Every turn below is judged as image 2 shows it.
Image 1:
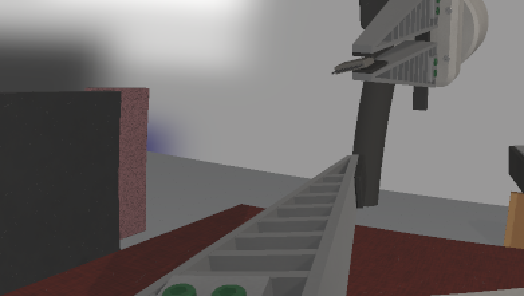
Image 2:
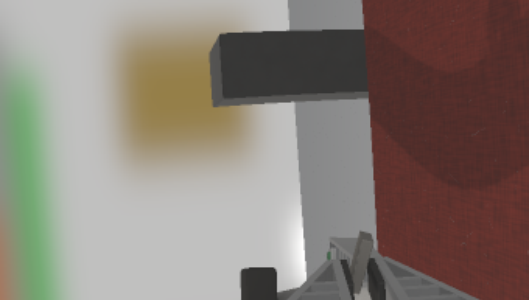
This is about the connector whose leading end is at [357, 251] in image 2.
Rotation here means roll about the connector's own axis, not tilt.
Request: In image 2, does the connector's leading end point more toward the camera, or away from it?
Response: Away

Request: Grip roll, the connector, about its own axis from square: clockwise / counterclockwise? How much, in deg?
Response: Clockwise, 17 deg
